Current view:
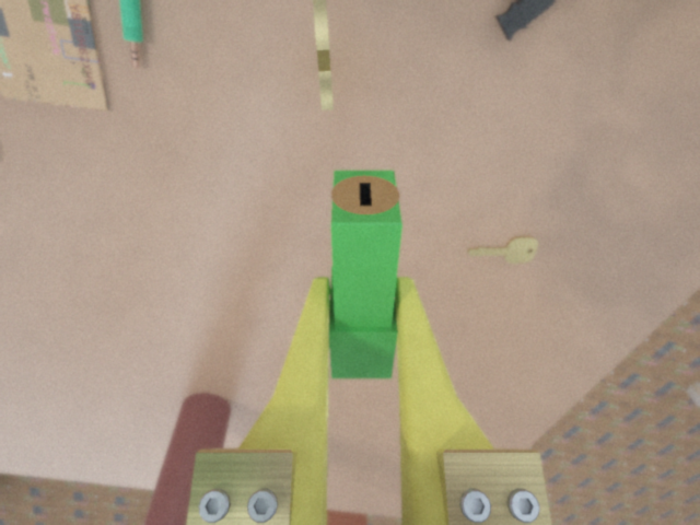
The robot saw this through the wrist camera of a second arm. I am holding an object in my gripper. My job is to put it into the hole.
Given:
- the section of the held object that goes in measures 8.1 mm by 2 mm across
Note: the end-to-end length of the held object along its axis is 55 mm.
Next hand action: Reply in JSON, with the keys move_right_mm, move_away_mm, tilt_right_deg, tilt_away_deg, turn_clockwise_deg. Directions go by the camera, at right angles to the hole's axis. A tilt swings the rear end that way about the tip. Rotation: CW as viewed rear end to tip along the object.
{"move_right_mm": 7.1, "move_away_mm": 0.2, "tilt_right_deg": 3, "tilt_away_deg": -18, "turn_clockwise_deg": 4}
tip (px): (327, 109)
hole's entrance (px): (365, 194)
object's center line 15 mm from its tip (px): (320, 9)
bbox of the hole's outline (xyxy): [359, 182, 372, 206]
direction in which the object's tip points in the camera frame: [0.06, 0.90, 0.43]
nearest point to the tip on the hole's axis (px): (367, 108)
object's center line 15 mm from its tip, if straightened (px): (323, 11)
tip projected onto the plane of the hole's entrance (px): (330, 194)
